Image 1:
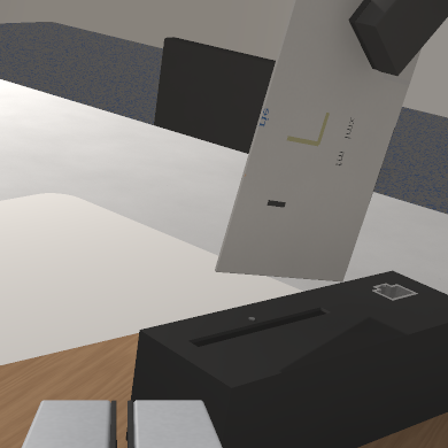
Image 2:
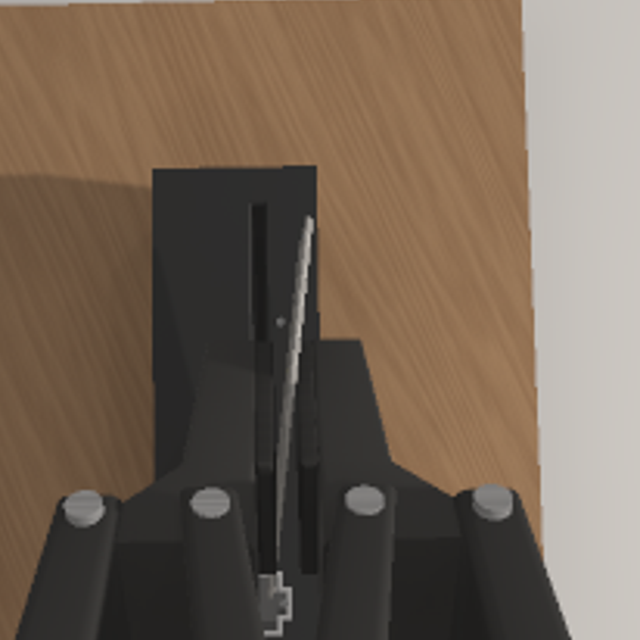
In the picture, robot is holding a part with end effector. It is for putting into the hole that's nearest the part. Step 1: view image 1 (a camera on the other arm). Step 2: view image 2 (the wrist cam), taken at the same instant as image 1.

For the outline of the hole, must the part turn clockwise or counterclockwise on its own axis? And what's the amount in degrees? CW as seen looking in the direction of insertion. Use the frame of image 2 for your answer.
counterclockwise, 7°
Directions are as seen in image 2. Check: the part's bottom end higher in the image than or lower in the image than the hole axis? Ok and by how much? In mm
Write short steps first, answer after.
Tip at (288, 368), hole at (258, 322)
Gap along the axis ≈ 11.5 mm
Pushed straight in, it lands at (288, 373)
Its miss has a component of 51.7 px down in the image
Scale that way ≈ 4.27 px/mm
Offset = 51.7 / 4.27 = 12.1 mm
So: lower, 12.1 mm
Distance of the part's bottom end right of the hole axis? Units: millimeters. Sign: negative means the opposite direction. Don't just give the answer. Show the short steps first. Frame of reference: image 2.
Tip at (288, 368), hole at (258, 322)
Gap along the axis ≈ 11.5 mm
Pushed straight in, it lands at (288, 373)
Its miss has a component of 29.5 px right
Scale that way ≈ 4.28 px/mm
Offset = 29.5 / 4.28 = 6.9 mm
So: 6.9
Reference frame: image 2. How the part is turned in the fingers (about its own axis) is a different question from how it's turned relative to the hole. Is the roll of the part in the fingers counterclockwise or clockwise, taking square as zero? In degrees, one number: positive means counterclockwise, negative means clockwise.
-7
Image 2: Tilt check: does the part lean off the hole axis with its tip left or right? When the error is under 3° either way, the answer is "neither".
neither
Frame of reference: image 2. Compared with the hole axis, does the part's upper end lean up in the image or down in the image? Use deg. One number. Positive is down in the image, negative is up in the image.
10
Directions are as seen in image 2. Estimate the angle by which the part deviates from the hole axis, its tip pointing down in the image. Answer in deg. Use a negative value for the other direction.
-10
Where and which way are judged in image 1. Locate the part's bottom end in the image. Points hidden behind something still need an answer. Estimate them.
(281, 276)
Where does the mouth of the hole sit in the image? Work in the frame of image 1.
(263, 325)
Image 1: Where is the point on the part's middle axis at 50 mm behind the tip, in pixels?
(331, 118)
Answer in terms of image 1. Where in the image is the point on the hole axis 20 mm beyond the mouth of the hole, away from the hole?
(274, 264)
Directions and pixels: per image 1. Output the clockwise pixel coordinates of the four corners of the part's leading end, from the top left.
(217, 271), (337, 280), (339, 281), (219, 272)
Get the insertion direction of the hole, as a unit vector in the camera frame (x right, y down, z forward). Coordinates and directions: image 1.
[-0.11, 0.90, 0.42]
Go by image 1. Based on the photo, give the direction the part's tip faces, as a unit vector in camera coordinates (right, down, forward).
[-0.25, 0.92, 0.31]
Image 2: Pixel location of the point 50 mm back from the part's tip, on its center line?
(289, 388)
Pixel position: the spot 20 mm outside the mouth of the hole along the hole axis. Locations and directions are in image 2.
(256, 308)
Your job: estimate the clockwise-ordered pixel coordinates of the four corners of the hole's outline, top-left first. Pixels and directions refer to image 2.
(250, 204), (264, 204), (267, 442), (253, 443)
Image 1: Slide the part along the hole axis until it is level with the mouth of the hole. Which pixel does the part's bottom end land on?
(275, 310)
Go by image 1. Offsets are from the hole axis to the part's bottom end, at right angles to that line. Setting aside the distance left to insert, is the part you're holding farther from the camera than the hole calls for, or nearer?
Farther
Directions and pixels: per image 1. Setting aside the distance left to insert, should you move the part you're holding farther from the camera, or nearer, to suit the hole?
Nearer
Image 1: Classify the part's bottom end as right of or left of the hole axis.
right
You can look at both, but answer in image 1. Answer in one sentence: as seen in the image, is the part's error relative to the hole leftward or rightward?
Its error is rightward.
